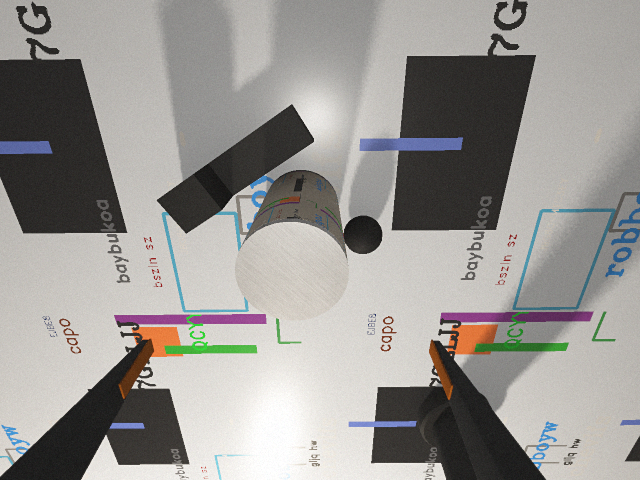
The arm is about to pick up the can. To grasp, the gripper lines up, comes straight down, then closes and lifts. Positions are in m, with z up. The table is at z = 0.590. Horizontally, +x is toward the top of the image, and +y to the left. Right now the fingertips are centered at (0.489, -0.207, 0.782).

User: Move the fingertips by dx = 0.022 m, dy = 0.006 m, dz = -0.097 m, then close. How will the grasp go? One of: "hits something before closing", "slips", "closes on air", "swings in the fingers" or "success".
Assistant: slips

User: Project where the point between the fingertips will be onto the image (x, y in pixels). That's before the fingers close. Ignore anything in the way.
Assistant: (292, 204)
